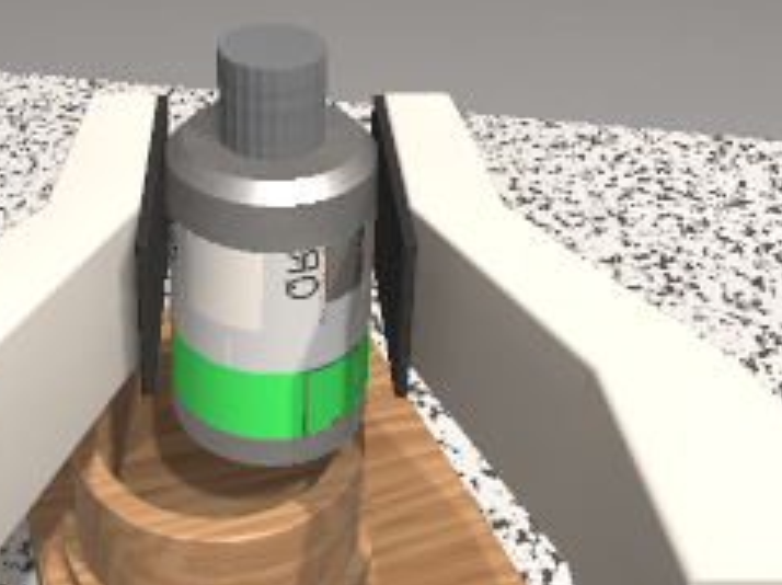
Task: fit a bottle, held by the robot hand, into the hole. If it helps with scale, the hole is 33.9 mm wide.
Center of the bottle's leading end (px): (269, 405)
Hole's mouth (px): (218, 422)
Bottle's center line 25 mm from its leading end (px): (270, 252)
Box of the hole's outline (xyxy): [95, 343, 340, 518]
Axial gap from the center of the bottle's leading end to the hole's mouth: 3.4 mm
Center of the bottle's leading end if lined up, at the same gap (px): (218, 403)
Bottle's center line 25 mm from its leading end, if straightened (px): (270, 252)
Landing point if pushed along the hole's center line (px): (269, 425)
